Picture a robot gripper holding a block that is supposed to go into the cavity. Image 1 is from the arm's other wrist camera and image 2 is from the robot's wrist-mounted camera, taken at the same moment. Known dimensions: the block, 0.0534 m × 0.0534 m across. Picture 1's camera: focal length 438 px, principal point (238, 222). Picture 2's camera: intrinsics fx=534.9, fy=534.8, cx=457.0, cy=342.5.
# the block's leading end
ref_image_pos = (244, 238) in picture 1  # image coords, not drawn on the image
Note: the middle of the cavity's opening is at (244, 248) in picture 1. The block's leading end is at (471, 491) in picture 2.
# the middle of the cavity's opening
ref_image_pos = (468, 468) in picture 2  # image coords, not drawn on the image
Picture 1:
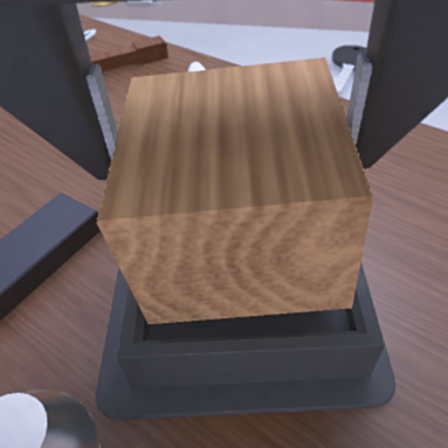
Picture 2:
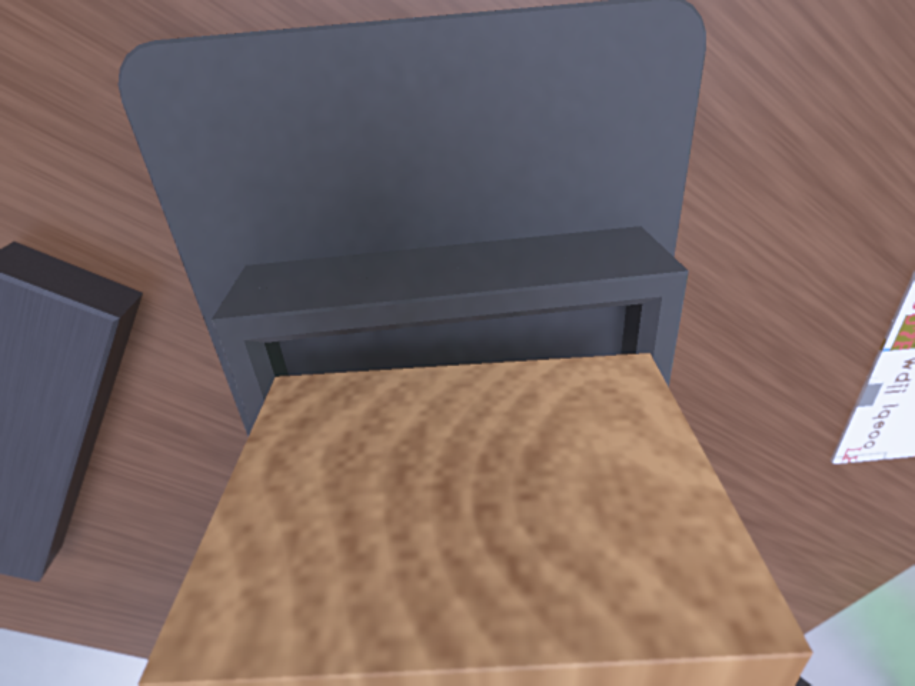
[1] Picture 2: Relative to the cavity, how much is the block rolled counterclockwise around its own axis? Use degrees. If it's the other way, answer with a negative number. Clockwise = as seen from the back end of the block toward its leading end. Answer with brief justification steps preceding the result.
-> Across its leading end, its midline runs from (316, 500) to (629, 482)
Matched to the cavity, that would run from (316, 500) to (629, 482)
So it's rolled about 0°
Final answer: 0

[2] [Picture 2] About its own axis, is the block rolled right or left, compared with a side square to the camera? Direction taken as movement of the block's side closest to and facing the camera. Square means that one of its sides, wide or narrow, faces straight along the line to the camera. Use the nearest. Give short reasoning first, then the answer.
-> Across its leading end, its midline runs from (316, 500) to (629, 482)
Square to the camera, that would run from (315, 497) to (628, 485)
So it's rolled about 2° left
Final answer: Left

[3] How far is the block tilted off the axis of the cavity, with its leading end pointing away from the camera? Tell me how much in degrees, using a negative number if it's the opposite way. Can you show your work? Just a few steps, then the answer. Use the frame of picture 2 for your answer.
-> If it were straight, the block would be seen about 48° from end-on
It's seen about 49° from end-on
Its back end leans 49 - 48 = 1° away from the camera, so its leading end points toward the camera
Final answer: -1
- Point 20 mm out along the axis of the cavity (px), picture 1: (243, 202)
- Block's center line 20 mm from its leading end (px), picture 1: (238, 190)
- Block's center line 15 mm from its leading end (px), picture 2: (474, 571)
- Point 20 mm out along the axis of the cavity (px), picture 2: (481, 568)
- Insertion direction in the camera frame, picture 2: [-0.08, -0.53, 0.85]
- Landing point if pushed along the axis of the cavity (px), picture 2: (468, 469)
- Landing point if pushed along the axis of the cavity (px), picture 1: (244, 248)

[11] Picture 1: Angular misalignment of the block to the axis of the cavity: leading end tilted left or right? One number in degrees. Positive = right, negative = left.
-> 4

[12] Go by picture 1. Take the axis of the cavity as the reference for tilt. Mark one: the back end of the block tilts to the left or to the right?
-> left

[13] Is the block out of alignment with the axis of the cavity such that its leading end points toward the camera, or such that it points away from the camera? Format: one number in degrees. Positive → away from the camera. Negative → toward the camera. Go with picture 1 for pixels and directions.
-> 1
